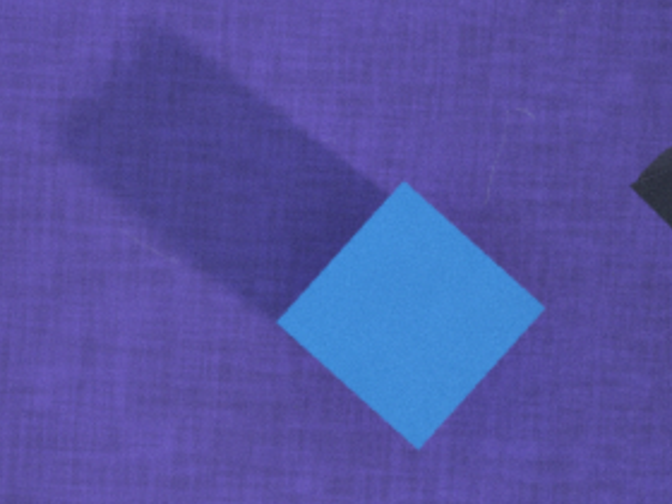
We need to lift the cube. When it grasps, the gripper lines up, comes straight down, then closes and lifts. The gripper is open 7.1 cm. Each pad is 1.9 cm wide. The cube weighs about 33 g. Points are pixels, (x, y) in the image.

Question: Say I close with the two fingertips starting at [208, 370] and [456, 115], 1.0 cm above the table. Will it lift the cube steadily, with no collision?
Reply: Yes.
